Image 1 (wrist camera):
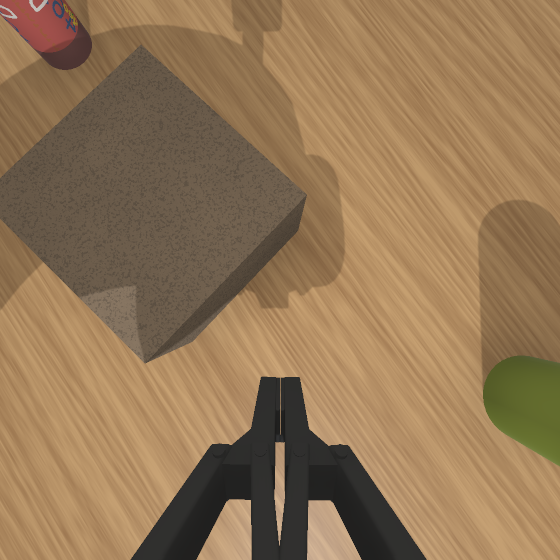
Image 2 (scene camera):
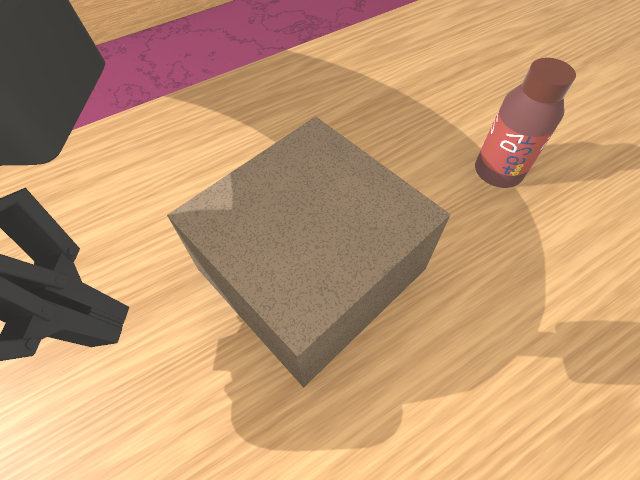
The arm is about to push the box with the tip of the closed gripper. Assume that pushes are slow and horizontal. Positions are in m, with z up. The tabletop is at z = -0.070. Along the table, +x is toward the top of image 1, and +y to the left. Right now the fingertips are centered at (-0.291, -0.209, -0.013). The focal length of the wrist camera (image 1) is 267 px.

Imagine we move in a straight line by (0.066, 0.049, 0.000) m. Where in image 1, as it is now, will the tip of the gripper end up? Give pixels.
(187, 265)

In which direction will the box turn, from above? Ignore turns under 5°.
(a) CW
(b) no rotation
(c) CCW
b
